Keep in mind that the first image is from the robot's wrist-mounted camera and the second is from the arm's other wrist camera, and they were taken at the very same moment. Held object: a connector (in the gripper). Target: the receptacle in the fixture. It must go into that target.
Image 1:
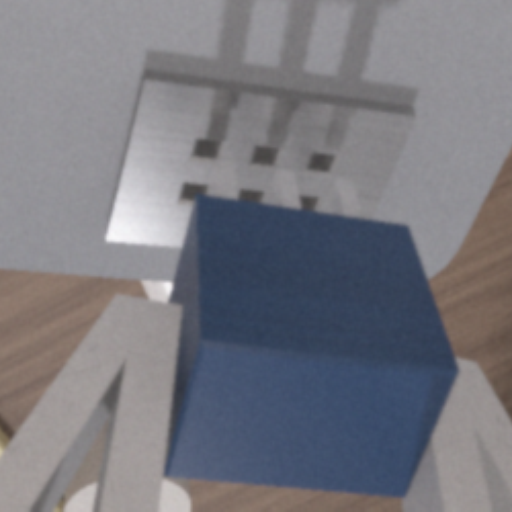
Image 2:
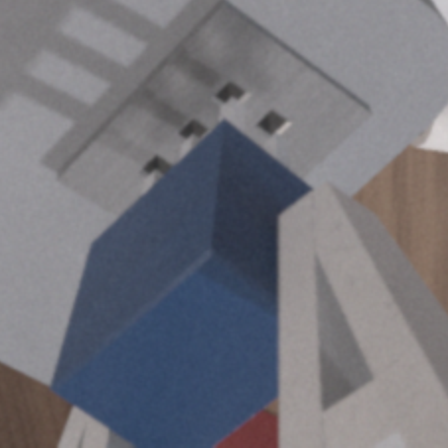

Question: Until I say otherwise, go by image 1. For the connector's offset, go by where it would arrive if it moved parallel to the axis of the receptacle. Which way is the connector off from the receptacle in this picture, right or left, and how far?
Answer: Right, 1.2 mm

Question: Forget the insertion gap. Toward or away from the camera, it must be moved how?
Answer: Away from the camera

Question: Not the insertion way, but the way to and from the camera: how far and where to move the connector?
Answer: 0.6 mm farther from the camera

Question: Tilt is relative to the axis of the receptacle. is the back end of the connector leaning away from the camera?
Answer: no

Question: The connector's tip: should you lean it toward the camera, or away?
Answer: toward
